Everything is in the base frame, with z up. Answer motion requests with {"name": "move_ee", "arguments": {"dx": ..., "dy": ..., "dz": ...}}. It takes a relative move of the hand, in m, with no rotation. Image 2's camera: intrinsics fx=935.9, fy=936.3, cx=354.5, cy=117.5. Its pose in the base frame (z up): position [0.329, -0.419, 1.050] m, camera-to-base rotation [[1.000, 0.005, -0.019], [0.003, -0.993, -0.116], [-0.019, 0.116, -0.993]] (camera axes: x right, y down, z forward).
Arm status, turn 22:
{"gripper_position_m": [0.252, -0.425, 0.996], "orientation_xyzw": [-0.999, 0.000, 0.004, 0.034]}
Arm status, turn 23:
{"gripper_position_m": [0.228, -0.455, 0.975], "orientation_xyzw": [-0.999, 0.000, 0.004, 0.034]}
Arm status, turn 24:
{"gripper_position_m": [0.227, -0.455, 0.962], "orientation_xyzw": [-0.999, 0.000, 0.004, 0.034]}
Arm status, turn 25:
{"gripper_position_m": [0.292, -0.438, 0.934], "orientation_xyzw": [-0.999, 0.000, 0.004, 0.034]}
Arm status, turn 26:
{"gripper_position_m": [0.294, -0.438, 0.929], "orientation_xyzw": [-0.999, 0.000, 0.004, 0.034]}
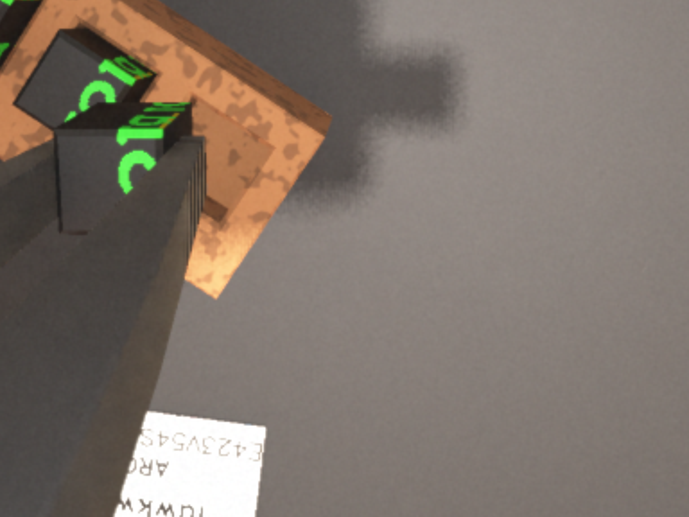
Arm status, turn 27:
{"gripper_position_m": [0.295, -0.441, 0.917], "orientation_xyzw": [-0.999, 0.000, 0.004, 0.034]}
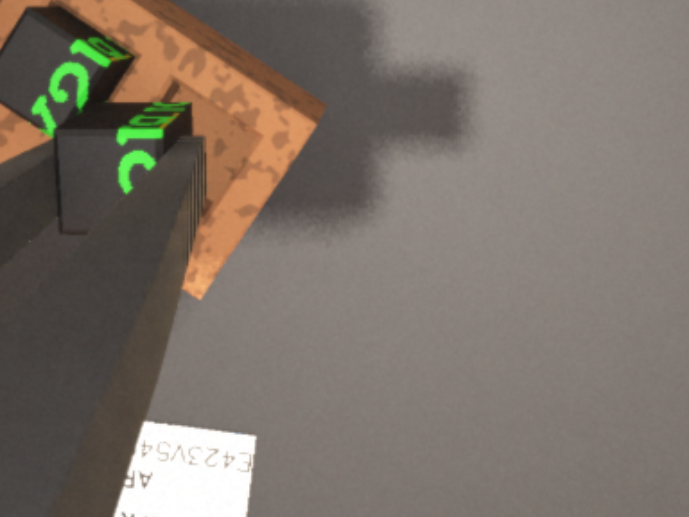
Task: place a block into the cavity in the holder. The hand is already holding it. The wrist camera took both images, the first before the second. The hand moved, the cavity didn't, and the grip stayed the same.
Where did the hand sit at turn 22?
[0.252, -0.425, 0.996]
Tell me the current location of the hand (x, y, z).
[0.295, -0.441, 0.917]
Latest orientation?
[-0.999, 0.000, 0.004, 0.034]
